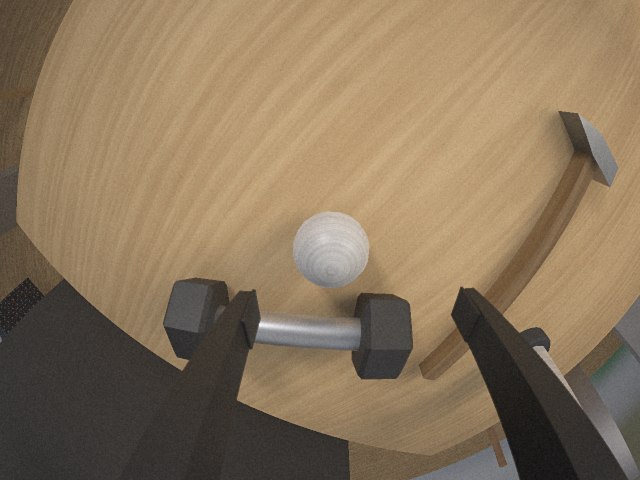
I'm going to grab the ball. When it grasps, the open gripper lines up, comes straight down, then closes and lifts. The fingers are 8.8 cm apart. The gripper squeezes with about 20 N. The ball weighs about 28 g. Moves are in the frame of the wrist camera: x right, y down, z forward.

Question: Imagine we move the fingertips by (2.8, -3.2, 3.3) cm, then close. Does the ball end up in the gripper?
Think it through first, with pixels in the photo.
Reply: Open fingertips: (323, 231) and (469, 232)
Their height above the table: 2.9 cm
Way in: a finger hits the ball at (322, 256).
Answer: No
